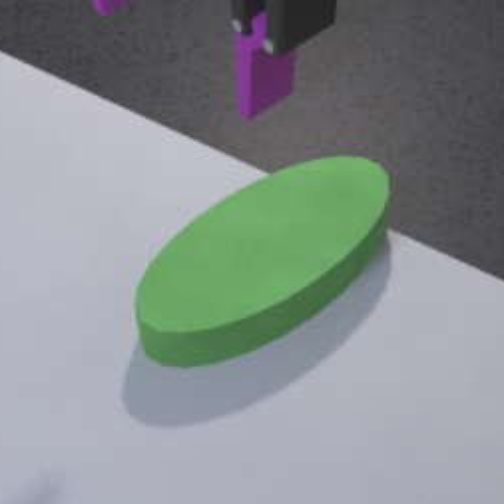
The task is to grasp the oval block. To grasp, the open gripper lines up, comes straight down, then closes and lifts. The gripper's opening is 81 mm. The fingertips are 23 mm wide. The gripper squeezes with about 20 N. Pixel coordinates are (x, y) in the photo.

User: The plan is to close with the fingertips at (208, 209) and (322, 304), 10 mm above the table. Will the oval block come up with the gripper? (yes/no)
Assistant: yes
